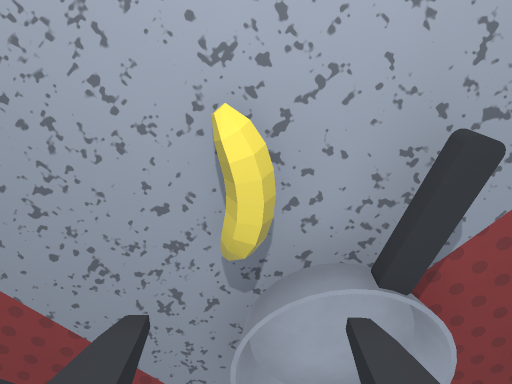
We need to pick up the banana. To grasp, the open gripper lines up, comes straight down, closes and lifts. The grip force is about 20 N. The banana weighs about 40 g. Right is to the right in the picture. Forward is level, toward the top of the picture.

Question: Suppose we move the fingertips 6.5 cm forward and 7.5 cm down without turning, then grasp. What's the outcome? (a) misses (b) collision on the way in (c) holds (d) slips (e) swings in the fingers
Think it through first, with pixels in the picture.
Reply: Open fingertips: [175, 112] and [323, 115]
Their height above the table: 1.8 cm
Way in: clear.
Between the pads: nothing. They close 0.3 cm to the side of it.
Answer: a
